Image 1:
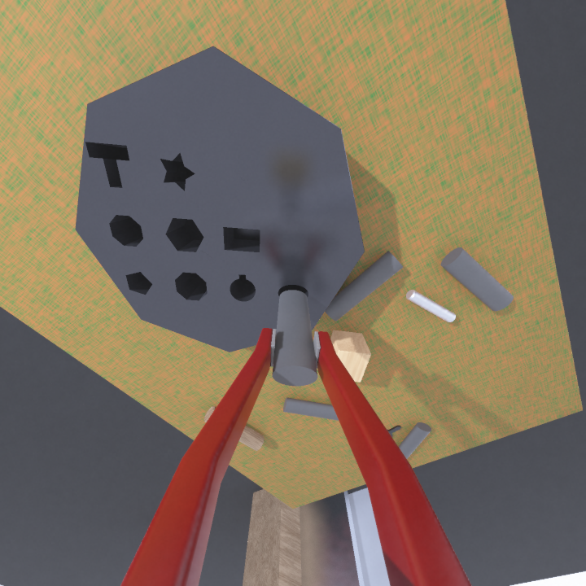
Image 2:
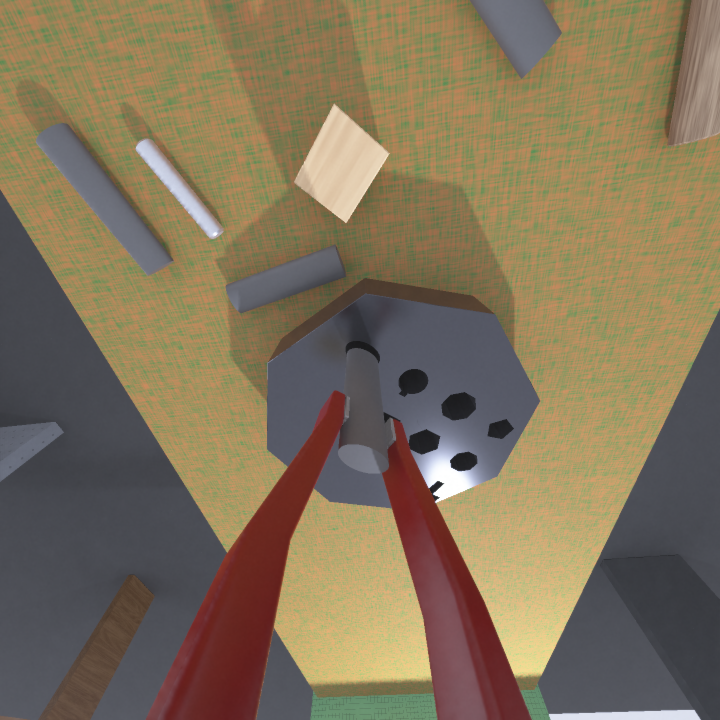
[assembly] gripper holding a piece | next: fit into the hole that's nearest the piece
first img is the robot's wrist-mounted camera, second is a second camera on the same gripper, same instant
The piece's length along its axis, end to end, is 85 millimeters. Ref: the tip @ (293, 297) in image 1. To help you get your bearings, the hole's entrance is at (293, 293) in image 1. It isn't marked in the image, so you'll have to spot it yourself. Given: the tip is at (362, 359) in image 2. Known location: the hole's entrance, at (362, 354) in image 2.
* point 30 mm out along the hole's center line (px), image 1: (293, 312)
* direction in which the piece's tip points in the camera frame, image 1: [-0.01, -0.45, 0.89]
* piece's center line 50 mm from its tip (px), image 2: (363, 406)
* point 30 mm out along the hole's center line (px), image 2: (363, 377)
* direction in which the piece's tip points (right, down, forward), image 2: [0.00, -0.48, 0.88]
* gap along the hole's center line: 7.3 mm
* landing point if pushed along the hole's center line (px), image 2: (362, 354)
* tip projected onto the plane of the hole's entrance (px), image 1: (293, 293)
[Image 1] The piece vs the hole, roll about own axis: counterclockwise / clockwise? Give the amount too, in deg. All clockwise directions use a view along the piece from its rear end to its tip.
0.0 deg
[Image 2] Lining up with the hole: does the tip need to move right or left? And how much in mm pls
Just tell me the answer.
right, 0.1 mm
